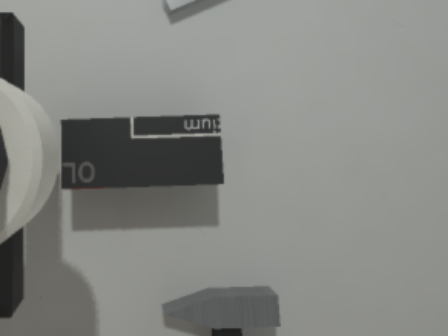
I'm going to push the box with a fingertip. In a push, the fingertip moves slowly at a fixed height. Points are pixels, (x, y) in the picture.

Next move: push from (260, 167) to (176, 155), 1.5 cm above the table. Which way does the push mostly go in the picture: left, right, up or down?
left

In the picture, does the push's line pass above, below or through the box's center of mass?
Through it

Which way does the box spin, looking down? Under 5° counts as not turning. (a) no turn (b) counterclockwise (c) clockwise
a
